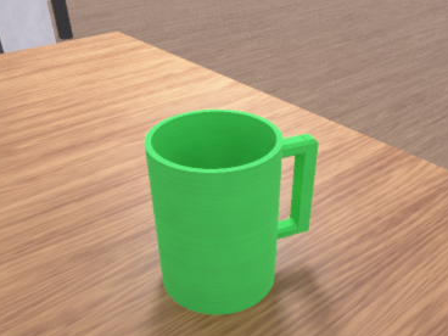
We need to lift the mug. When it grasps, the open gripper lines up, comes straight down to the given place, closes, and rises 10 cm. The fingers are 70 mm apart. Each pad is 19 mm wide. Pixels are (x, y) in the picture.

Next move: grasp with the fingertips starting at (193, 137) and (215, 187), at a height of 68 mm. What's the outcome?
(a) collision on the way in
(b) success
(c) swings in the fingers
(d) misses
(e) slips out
b
